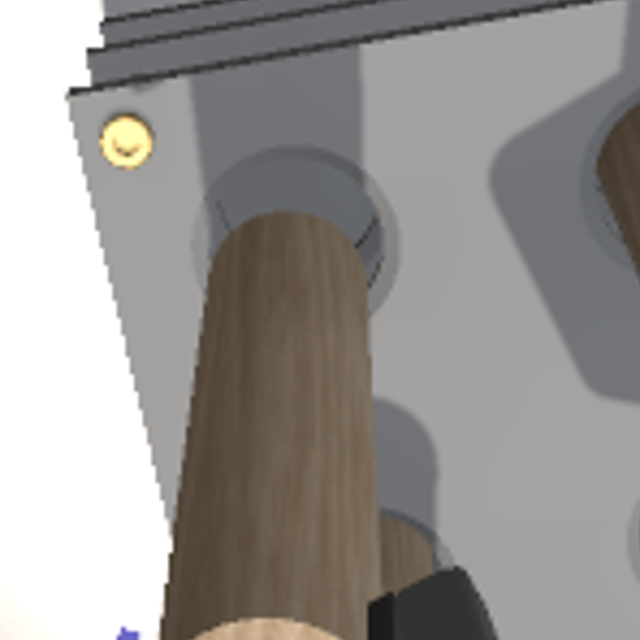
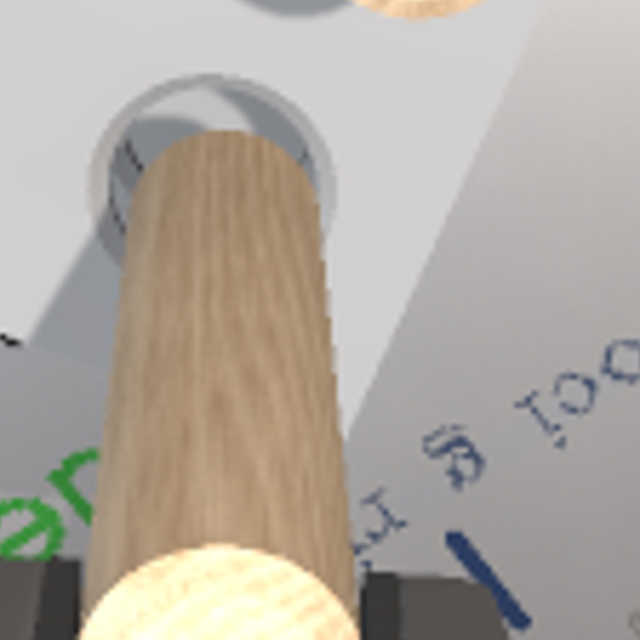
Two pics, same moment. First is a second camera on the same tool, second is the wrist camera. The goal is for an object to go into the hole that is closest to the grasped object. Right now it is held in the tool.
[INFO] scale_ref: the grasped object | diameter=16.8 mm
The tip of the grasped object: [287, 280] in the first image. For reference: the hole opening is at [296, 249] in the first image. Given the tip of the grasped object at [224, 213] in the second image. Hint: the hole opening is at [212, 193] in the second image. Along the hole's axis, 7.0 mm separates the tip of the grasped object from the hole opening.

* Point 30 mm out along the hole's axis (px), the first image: [290, 346]
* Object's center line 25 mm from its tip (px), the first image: [283, 376]
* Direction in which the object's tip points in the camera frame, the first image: [-0.03, -0.47, 0.88]
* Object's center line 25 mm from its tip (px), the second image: [223, 313]
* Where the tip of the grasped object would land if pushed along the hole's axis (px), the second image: [226, 186]
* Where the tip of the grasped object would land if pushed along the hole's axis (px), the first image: [289, 260]

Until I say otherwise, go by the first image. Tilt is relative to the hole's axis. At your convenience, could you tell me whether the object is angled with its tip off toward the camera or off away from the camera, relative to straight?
Toward

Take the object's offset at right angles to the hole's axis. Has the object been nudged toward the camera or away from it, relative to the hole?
Away from it
